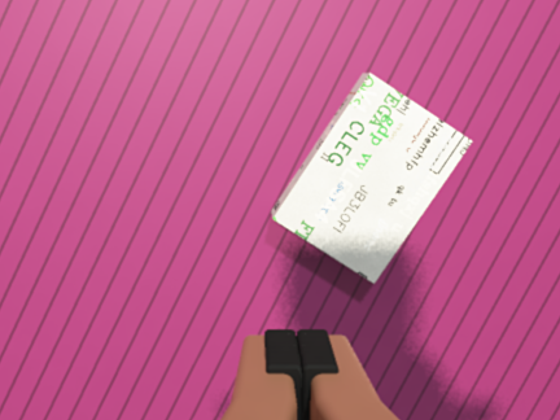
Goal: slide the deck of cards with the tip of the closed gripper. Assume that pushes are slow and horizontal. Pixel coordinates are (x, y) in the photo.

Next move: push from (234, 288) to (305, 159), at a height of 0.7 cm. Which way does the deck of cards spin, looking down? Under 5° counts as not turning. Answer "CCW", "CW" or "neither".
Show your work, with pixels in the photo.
In the photo, it goes mostly up.
The center of mass is at (368, 177).
The push's line passes left of the center of mass.
Pushing up, left of the center of mass, turns it clockwise.
Answer: CW
